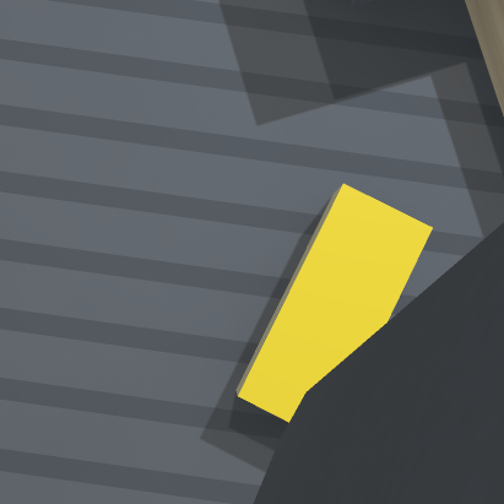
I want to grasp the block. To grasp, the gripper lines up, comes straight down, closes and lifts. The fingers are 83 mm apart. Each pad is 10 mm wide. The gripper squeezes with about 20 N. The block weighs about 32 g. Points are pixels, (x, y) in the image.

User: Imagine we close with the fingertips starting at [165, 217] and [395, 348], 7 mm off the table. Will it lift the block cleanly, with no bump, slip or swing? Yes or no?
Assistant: Yes
